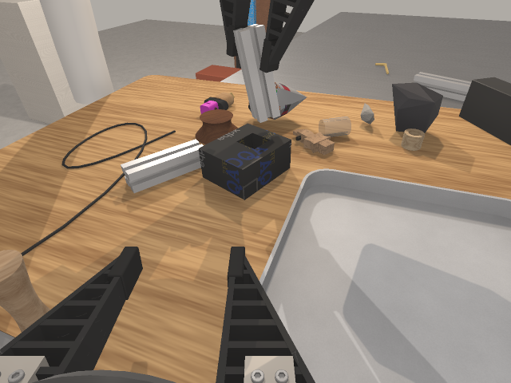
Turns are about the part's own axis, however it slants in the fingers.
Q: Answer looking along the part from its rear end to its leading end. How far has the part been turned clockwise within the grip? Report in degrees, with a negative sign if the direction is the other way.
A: 25
